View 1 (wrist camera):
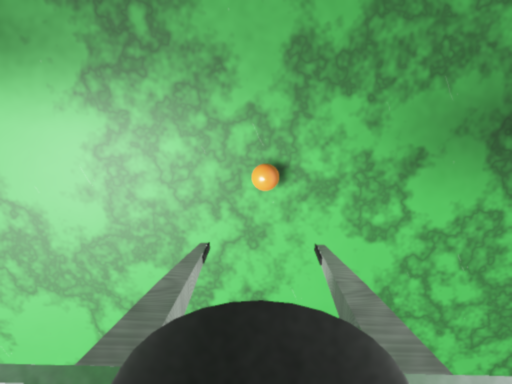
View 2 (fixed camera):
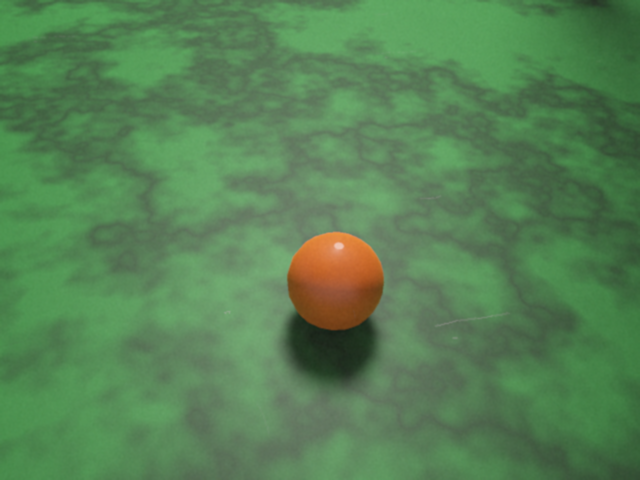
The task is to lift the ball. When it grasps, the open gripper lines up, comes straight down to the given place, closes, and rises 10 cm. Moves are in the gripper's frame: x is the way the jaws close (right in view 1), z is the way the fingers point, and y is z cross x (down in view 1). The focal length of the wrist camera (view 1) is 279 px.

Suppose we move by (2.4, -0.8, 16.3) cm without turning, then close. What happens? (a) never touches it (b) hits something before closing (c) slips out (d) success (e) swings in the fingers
b
